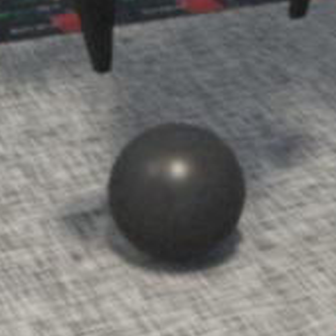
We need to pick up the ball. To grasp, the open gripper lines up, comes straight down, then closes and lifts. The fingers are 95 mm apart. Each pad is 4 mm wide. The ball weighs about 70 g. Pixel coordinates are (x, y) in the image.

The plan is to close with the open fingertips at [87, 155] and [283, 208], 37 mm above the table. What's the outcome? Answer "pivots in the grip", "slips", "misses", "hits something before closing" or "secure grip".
secure grip
